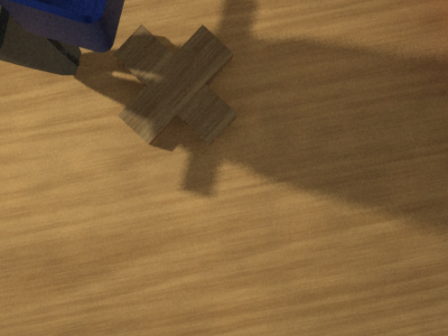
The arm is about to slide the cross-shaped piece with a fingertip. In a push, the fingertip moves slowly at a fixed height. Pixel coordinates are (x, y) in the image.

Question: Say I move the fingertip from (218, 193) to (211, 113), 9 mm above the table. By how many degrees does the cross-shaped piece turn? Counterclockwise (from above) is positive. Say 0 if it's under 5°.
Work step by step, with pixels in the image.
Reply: In the image, it goes mostly up.
The center of mass is at (176, 87).
The push's line passes right of the center of mass.
Pushing up, right of the center of mass, turns it counterclockwise.
Answer: 18
